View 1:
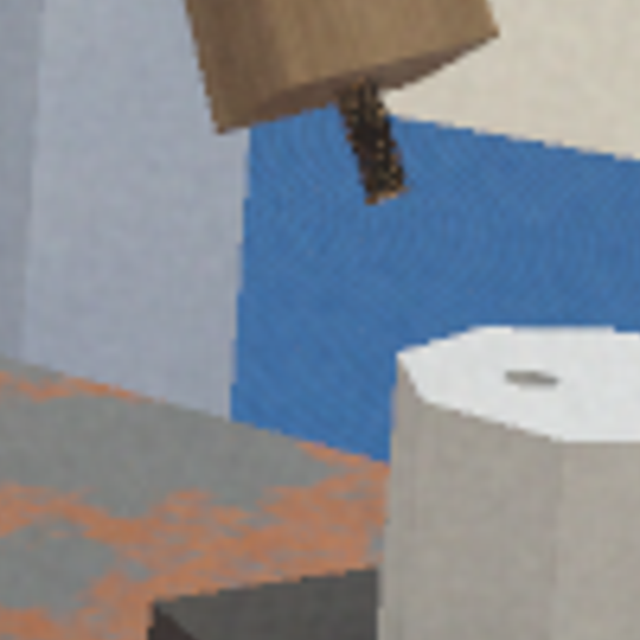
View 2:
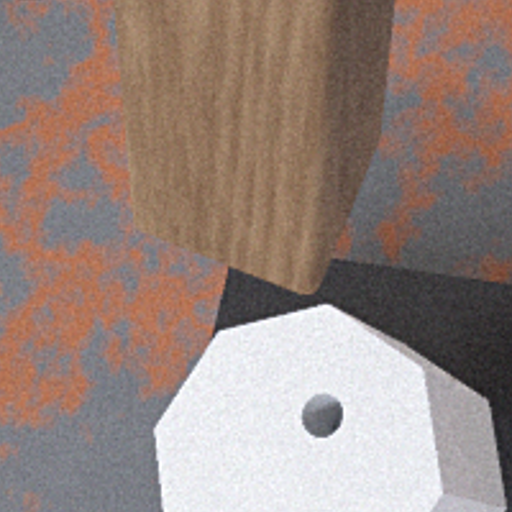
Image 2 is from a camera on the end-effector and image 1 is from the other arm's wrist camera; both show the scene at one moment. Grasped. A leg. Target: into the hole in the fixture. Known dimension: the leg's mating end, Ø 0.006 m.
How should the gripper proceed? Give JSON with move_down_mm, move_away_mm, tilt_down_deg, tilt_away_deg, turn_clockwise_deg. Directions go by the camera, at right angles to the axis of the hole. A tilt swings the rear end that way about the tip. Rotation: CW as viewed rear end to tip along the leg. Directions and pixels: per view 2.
{"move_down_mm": 24.1, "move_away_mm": -12.6, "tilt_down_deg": 16, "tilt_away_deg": 21, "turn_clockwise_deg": 0}
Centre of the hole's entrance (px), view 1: (530, 379)
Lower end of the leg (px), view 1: (389, 198)
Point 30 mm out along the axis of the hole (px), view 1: (549, 139)
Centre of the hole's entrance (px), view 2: (322, 415)
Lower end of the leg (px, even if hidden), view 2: (258, 210)
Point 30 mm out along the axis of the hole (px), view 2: (239, 387)
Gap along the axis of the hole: 25.2 mm
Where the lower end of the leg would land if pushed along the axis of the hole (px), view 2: (323, 251)
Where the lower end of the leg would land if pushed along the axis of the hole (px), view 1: (373, 414)
